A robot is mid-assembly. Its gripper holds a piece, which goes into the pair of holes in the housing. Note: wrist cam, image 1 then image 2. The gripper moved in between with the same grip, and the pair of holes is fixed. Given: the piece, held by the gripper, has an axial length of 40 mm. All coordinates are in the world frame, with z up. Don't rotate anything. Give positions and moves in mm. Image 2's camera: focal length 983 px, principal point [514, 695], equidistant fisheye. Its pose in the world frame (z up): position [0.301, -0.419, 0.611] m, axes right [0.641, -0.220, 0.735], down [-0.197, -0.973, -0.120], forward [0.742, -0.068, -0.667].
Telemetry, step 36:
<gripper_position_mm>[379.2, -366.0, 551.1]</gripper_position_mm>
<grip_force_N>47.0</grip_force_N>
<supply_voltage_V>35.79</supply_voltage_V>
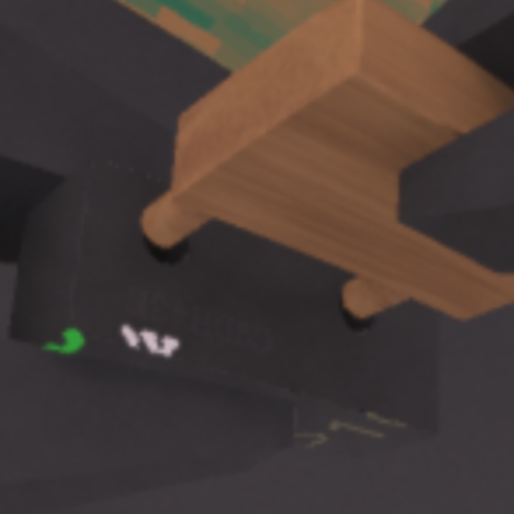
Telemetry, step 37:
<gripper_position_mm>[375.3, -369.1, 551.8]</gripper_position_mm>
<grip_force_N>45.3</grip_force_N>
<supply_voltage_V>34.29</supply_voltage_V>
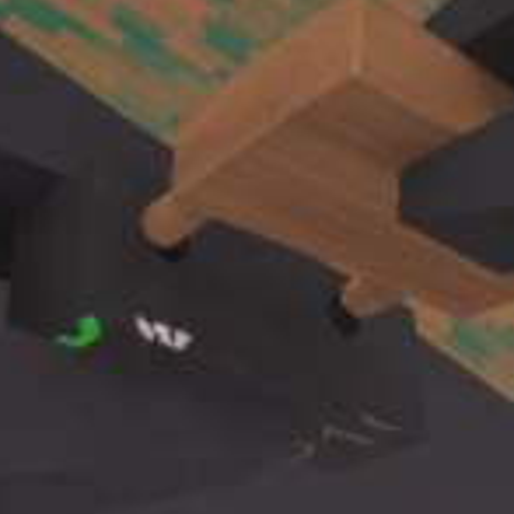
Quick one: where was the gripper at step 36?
[379.2, -366.0, 551.1]
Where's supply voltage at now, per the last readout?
34.29 V
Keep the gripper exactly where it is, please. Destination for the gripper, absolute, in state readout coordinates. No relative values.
[375.3, -369.1, 551.8]
